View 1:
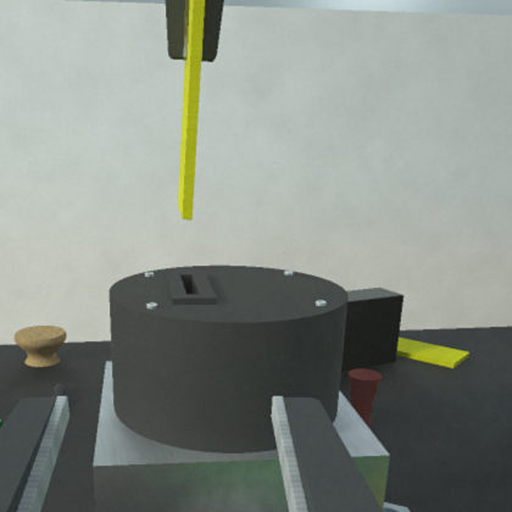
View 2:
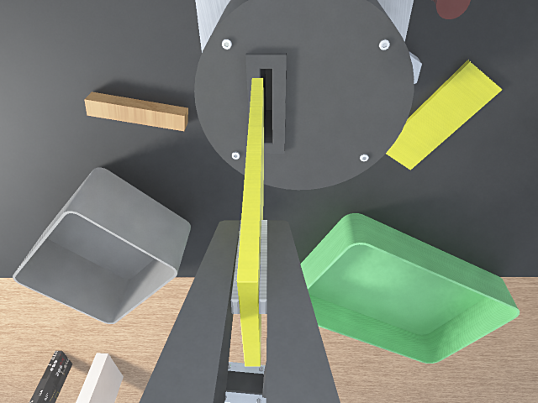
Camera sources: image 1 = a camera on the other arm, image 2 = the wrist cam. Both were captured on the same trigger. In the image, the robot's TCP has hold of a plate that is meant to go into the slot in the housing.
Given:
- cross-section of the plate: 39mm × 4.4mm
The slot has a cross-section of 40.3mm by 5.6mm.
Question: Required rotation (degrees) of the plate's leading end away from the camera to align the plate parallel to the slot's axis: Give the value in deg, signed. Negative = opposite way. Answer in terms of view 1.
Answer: -2.0
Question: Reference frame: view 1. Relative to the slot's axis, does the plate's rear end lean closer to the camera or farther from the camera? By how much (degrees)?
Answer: 2.0° closer
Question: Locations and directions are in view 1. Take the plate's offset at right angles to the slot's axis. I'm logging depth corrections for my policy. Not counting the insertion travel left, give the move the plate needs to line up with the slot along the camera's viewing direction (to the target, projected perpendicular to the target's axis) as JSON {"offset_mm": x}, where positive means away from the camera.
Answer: {"offset_mm": -9.2}
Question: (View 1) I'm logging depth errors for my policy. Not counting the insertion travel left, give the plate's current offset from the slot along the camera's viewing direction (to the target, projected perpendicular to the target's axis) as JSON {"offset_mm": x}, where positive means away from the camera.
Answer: {"offset_mm": 9.2}
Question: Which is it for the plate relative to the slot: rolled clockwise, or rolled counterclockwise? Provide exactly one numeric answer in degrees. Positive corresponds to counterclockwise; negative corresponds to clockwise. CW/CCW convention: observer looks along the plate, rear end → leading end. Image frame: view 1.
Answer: -0.7
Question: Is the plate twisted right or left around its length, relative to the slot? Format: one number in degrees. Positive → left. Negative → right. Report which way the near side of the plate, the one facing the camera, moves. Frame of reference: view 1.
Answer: +0.7
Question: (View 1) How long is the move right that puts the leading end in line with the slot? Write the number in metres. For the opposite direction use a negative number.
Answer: +0.0024
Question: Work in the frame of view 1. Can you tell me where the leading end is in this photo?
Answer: (184, 212)
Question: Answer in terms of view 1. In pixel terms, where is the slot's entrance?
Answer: (189, 283)
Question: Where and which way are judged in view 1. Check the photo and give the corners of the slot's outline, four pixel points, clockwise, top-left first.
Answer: (180, 274), (192, 274), (199, 294), (186, 294)
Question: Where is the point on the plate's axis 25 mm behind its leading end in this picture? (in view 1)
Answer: (187, 154)
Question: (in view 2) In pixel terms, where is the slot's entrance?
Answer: (266, 108)
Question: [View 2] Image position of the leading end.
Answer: (258, 121)
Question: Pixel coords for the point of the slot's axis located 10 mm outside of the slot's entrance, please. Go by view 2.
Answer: (265, 118)
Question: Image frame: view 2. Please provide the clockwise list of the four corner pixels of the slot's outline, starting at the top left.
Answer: (260, 69), (272, 69), (272, 143), (262, 143)
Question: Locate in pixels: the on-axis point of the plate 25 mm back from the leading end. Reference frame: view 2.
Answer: (257, 155)
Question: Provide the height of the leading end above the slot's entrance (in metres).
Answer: 0.0309
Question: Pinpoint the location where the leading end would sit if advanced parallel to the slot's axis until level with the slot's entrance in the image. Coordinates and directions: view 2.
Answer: (263, 90)
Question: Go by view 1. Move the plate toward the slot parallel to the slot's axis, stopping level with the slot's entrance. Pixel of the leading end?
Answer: (184, 279)
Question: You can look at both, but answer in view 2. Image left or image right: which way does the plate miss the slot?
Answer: Image left
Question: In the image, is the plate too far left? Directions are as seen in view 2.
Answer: Yes
